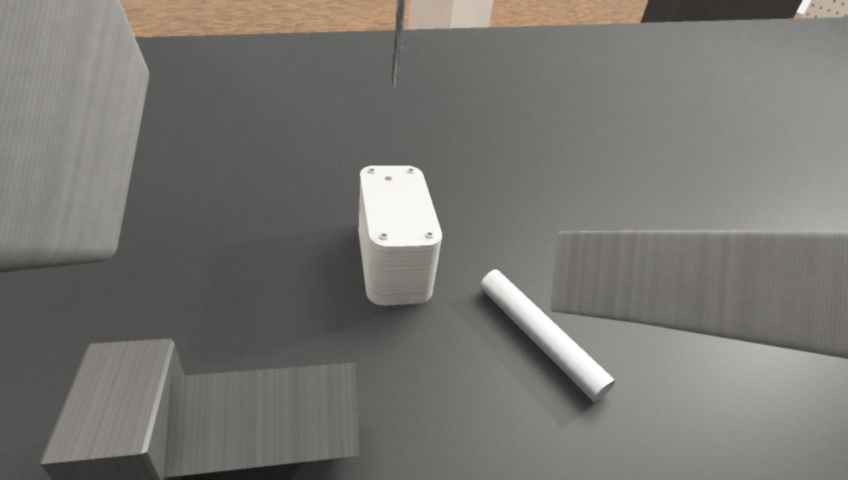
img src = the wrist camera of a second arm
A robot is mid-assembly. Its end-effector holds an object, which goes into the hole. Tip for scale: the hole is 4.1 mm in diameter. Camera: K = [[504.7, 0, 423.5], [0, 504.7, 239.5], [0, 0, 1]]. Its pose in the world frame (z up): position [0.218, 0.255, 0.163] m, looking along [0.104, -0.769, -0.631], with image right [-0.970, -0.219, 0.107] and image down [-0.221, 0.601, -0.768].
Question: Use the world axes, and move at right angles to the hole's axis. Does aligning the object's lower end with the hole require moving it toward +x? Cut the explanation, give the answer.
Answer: no
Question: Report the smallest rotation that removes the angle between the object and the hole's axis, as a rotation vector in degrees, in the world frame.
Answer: [2, 1, 0]
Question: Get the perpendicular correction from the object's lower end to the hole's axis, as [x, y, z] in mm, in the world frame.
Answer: [-3.2, 11.0, 0.0]
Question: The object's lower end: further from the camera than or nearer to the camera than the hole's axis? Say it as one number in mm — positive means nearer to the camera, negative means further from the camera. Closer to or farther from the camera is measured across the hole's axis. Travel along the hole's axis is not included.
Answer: -11.4
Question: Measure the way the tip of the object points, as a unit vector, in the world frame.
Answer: [0.02, -0.03, -1.00]
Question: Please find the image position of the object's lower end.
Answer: [393, 87]
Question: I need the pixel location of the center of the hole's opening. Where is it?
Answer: [388, 178]
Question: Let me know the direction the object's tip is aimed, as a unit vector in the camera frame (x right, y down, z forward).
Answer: [-0.12, 0.75, 0.66]
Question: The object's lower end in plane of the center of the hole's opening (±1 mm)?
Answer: no
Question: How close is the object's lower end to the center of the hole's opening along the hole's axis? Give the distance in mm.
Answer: 39.4 mm
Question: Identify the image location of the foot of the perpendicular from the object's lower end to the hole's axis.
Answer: [394, 98]
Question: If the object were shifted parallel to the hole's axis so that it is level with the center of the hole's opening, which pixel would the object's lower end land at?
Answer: [388, 165]
